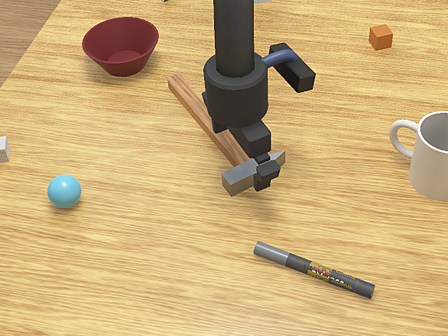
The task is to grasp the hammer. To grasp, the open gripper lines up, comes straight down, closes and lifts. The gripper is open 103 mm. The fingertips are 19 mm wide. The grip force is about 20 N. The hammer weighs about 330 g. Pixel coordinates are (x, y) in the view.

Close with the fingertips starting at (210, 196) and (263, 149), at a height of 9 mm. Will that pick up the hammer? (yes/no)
yes
